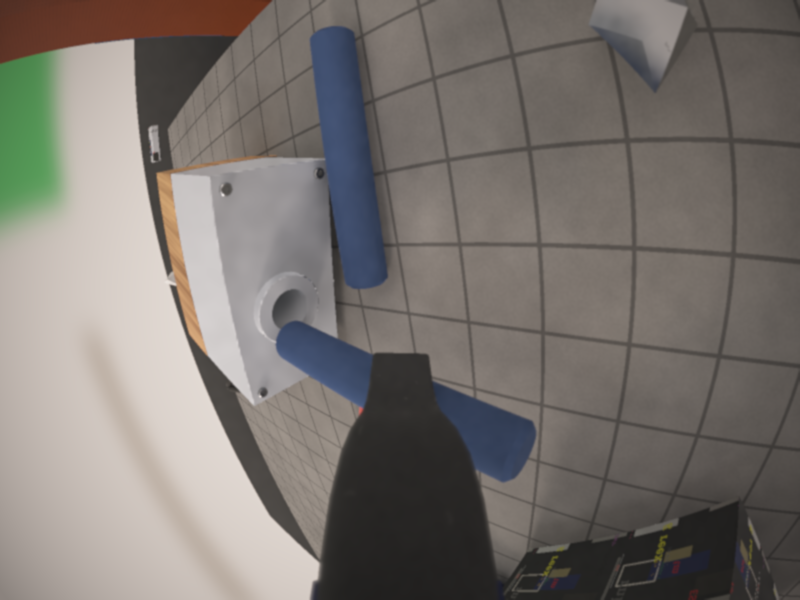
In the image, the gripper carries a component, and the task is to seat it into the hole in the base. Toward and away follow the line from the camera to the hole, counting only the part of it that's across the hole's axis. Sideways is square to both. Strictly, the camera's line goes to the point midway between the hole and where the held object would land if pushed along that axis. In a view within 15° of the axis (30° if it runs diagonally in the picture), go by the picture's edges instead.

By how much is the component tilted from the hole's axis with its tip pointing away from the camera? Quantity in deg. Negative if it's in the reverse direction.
5
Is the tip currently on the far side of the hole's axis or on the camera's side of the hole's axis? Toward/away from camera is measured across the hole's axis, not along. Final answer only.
Far side
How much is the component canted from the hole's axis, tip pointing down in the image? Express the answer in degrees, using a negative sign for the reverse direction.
3
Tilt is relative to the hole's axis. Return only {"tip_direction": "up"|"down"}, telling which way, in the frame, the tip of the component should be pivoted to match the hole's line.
{"tip_direction": "up"}
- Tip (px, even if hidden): [291, 339]
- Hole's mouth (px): [290, 309]
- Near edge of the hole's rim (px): [276, 300]
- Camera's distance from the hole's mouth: 14.9 cm
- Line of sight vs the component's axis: 37°
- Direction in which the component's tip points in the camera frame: [-0.74, -0.21, 0.63]
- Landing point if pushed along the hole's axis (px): [290, 338]
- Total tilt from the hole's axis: 6°
